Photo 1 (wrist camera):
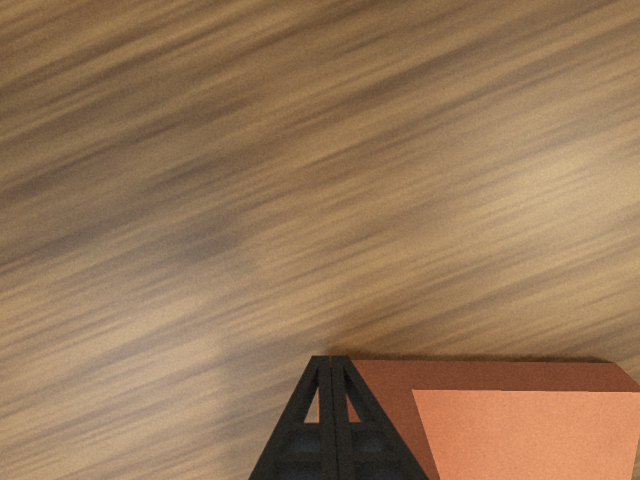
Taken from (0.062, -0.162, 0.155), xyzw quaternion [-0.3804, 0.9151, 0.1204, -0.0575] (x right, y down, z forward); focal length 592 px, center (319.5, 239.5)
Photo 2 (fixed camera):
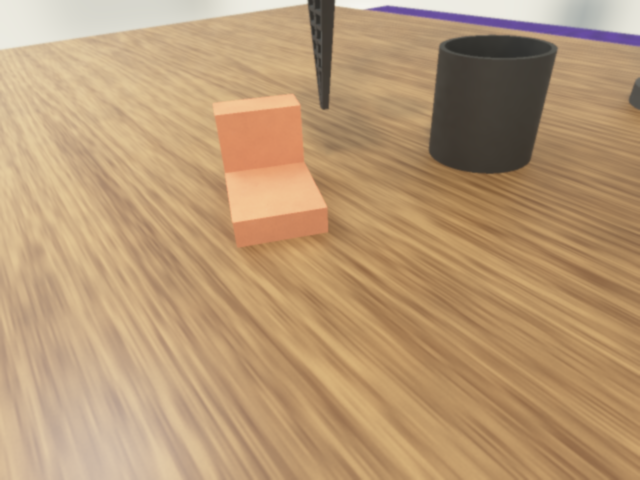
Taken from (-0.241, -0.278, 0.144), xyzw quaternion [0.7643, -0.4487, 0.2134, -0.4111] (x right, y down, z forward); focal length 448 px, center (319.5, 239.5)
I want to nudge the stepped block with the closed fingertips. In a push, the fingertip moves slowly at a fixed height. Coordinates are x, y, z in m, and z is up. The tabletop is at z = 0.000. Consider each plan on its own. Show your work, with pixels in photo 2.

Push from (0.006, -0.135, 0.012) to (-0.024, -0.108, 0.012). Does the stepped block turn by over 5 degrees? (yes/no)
Center of mass: (266, 168)
Path: (330, 160) to (272, 170)
Looking along the push, its line passes 0.009 m right of the center of mass.
Pushing on the right turns it counterclockwise.
Answer: yes

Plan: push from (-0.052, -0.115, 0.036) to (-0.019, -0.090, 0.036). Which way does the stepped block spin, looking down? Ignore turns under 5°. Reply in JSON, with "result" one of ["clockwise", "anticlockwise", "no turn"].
Center of mass: (266, 168)
Path: (250, 155) to (251, 129)
Looking along the push, its line passes 0.008 m left of the center of mass.
Pushing on the left turns it clockwise.
Answer: {"result": "clockwise"}

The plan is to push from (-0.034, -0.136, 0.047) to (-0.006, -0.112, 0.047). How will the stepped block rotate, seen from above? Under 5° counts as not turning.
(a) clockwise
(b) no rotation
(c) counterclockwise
Center of mass: (266, 168)
Path: (295, 133) to (288, 112)
Looking along the push, its line passes 0.019 m right of the center of mass.
Pushing on the right turns it counterclockwise.
Answer: c
